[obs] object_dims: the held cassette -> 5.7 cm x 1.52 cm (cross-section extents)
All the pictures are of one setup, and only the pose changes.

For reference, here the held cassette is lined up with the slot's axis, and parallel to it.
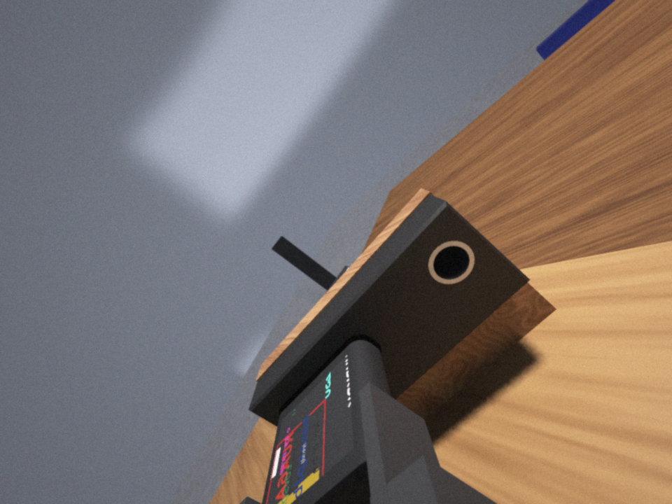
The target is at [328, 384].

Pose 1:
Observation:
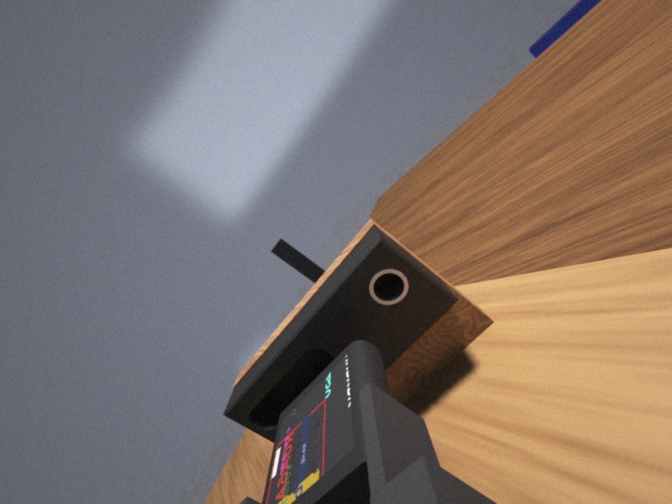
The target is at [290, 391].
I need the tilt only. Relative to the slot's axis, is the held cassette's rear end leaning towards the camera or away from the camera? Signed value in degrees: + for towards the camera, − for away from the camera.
0
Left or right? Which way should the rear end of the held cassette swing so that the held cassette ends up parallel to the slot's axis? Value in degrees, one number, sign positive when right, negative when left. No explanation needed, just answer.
0
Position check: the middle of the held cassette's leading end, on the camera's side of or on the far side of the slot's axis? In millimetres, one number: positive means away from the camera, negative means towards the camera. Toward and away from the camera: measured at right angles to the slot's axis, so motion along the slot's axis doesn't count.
-19.3
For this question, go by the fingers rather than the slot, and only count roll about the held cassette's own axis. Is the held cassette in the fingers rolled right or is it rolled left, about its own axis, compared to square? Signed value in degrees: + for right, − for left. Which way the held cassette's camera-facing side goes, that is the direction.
0
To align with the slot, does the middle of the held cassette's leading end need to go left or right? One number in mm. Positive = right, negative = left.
-16.8
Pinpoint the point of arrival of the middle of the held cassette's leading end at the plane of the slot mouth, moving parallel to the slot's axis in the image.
[328, 362]
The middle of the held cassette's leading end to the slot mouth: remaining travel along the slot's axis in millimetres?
16.7 mm

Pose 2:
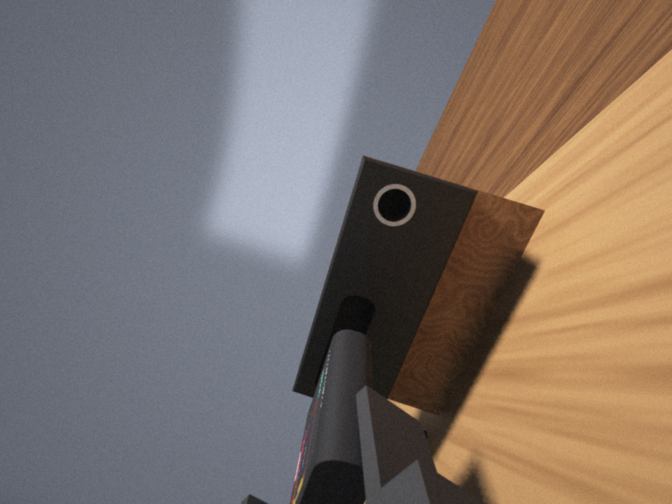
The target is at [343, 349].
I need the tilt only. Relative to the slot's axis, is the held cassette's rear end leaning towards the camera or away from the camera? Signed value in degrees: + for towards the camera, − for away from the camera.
-6
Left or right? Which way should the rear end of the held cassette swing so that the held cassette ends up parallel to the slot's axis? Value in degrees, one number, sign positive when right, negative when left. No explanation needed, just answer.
-2
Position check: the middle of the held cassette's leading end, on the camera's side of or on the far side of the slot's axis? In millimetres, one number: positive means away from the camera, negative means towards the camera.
2.5
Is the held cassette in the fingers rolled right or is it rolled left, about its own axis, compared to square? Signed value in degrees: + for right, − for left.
-25
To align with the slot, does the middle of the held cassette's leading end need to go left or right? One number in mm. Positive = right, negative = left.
0.7
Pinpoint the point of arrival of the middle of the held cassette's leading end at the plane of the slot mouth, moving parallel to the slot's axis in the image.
[341, 353]
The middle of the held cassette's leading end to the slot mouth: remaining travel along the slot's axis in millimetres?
20.5 mm

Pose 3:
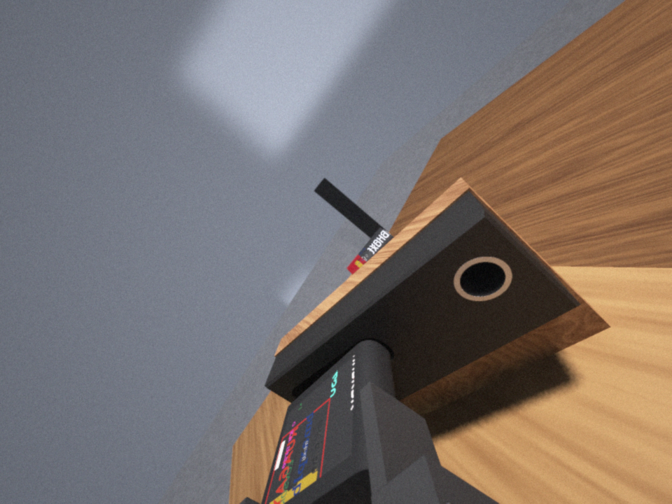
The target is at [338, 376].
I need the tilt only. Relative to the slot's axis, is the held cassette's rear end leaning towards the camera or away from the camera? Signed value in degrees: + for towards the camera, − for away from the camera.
9
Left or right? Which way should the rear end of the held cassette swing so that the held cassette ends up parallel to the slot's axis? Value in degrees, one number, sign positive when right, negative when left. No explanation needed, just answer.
-3
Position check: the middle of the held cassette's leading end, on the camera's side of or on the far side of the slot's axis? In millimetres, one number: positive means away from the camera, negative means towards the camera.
-0.1
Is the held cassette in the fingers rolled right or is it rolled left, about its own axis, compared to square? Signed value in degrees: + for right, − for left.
0
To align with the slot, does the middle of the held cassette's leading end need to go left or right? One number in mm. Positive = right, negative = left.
0.6
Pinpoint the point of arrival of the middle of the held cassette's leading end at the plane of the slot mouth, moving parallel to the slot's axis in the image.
[337, 376]
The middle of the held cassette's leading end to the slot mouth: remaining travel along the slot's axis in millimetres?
4.8 mm
